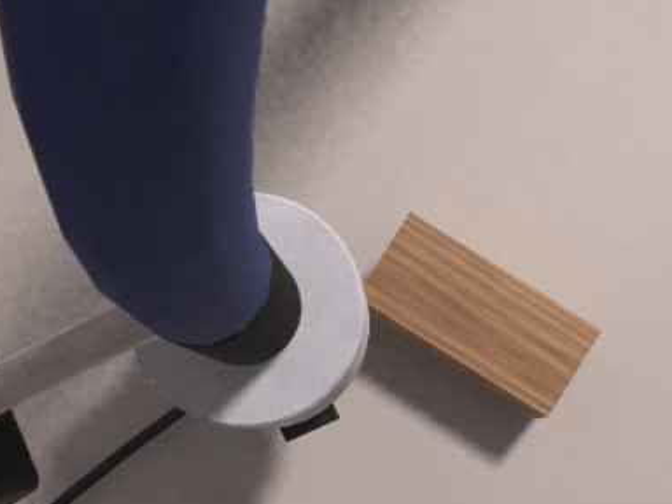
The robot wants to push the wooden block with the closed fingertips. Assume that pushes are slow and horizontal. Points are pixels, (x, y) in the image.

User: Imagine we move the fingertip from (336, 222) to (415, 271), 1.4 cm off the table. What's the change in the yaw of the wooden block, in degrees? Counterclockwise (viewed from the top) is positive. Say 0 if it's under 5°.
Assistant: 0
